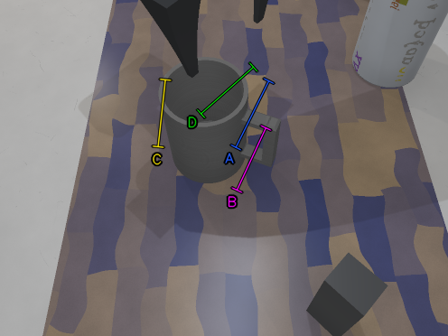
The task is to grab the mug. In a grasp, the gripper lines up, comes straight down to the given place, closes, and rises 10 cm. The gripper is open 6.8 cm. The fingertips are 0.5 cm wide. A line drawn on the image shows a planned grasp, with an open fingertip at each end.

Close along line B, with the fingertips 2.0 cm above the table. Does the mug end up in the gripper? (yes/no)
yes
